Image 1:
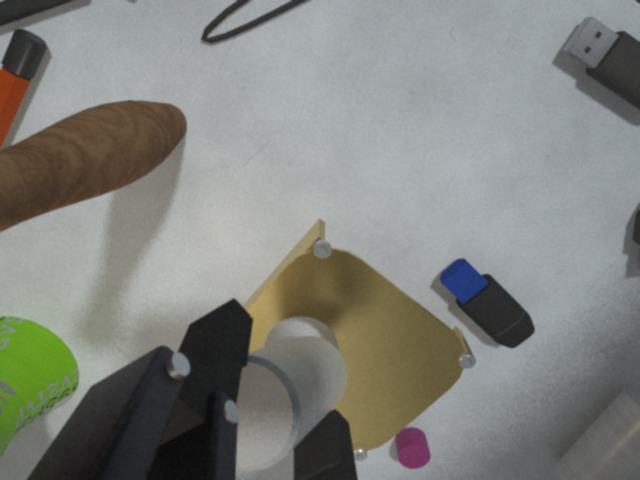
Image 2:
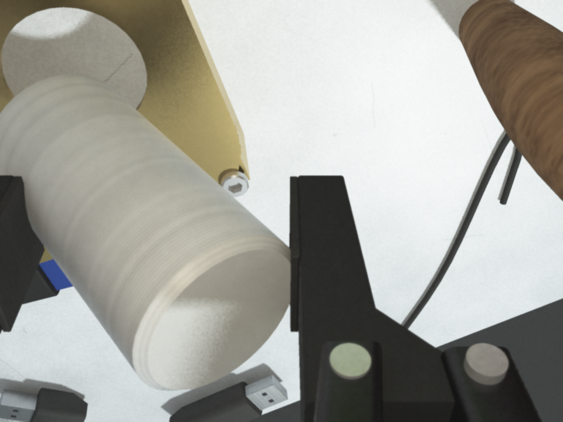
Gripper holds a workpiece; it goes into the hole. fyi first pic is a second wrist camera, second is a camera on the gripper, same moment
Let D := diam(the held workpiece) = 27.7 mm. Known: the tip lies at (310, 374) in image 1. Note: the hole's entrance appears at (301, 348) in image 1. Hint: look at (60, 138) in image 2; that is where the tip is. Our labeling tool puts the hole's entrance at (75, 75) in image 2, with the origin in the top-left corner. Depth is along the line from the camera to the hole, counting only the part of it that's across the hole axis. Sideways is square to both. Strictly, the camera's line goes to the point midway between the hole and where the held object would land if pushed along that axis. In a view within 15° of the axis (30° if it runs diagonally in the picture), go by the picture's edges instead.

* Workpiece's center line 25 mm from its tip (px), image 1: (287, 388)
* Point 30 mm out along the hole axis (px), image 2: (53, 158)
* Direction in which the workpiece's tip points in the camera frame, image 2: [-0.62, -0.53, 0.58]
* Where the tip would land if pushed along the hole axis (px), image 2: (72, 94)
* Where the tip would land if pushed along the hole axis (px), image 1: (312, 346)
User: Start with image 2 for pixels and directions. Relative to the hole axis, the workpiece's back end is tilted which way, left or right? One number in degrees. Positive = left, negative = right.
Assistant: -29
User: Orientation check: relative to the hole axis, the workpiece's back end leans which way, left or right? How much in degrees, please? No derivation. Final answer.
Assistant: Right, 29 deg
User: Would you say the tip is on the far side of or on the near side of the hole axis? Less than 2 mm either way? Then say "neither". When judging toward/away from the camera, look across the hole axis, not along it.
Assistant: Far side
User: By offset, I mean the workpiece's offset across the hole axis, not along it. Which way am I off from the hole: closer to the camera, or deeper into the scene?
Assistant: Deeper into the scene.
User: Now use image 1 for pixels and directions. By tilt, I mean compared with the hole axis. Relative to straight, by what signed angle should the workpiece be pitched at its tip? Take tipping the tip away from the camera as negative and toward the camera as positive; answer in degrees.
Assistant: +27°
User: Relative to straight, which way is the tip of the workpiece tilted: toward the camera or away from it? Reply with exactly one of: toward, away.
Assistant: away
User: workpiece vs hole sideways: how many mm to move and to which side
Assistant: 4.2 mm, left
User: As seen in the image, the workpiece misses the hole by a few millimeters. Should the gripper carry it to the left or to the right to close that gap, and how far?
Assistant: To the left, 4.2 mm
